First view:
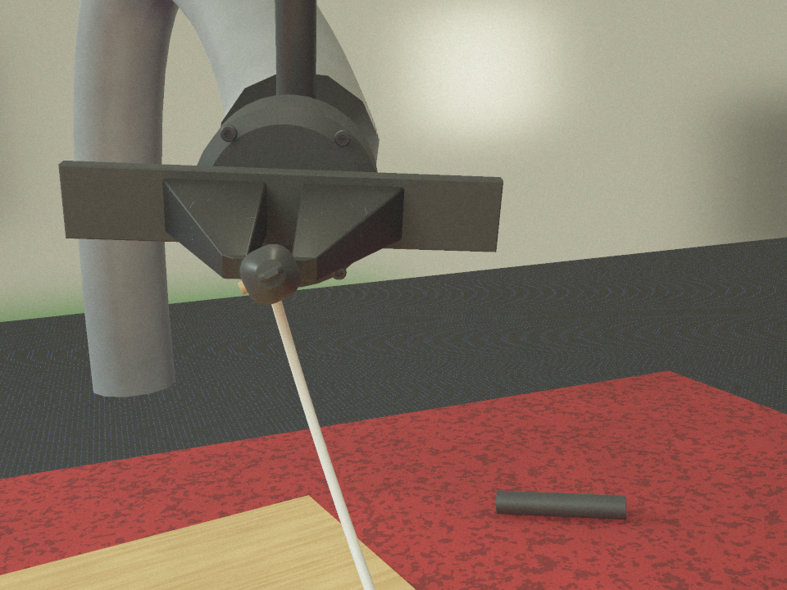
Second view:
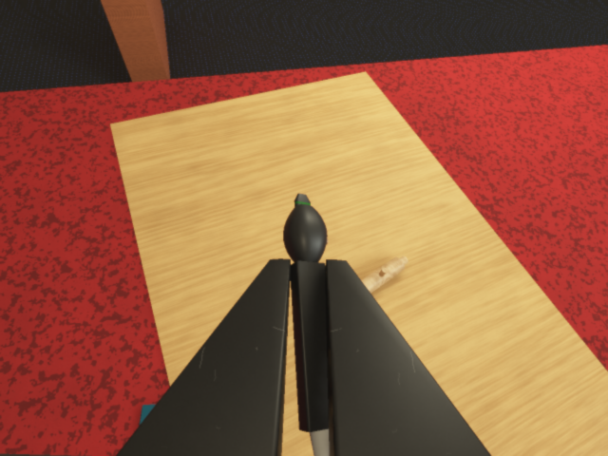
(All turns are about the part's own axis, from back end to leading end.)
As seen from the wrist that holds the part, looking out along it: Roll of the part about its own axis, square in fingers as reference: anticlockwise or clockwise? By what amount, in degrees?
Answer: Clockwise, 28 degrees
